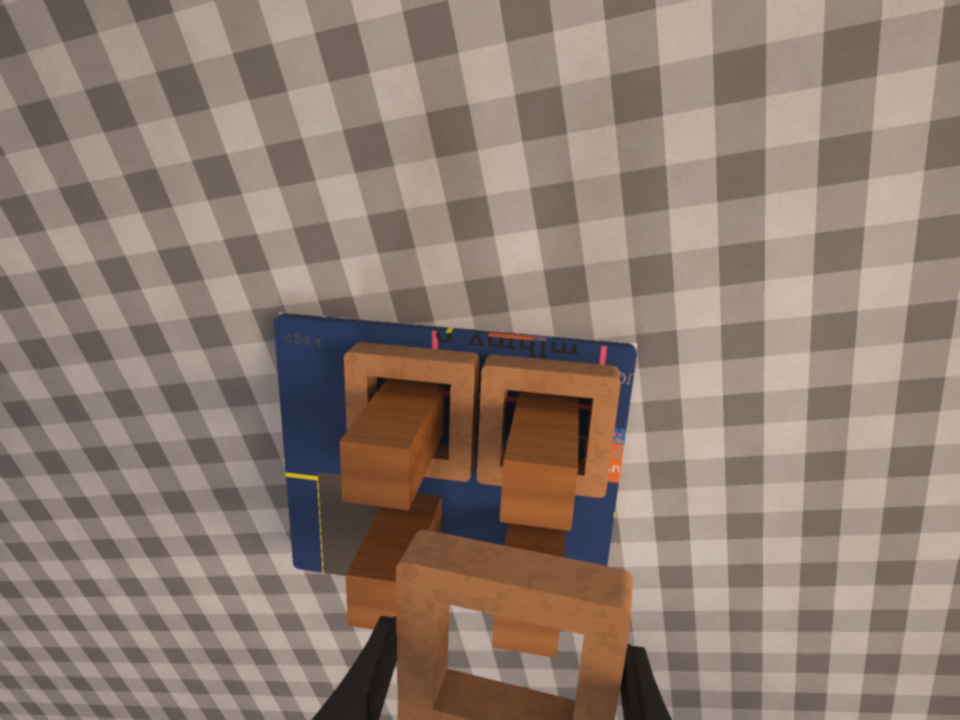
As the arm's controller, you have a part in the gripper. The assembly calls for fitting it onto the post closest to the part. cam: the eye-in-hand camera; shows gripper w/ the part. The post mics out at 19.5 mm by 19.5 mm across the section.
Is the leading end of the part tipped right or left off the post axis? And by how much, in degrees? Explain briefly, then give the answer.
Leading end at [513, 633]
10 mm back along its center line: [503, 672]
If it were straight, that would be at [508, 673]
The difference has a component of 5.3 px left
At about 5.28 px/mm, that's 5.3 / 5.28 = 1.0 mm
Its tail end leans asin(1.0 / 10) = 6° that way, so its leading end points right
Answer: right, 6°

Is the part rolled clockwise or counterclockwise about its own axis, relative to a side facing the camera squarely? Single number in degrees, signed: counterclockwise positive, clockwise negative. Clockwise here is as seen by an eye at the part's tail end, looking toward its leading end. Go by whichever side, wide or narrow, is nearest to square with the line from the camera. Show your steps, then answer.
Across its leading end, its midline runs from [415, 610] to [620, 658]
Square to the camera, that would run from [416, 599] to [617, 669]
So it's rolled about 8° counterclockwise
Answer: 8

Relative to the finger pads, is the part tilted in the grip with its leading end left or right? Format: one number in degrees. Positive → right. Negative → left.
8

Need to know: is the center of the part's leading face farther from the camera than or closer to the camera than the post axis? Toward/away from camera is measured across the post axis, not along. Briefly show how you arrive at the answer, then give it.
Leading end at [513, 633], post at [537, 495]
Gap along the axis ≈ 44.4 mm
Pushed straight on, it lands at [530, 510]
Its miss has a component of 15.4 px farther from the camera
Scale that way ≈ 3.16 px/mm
Offset = 15.4 / 3.16 = 4.9 mm
Answer: farther
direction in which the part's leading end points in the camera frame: [0.25, -0.34, 0.90]
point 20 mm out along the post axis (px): [532, 541]
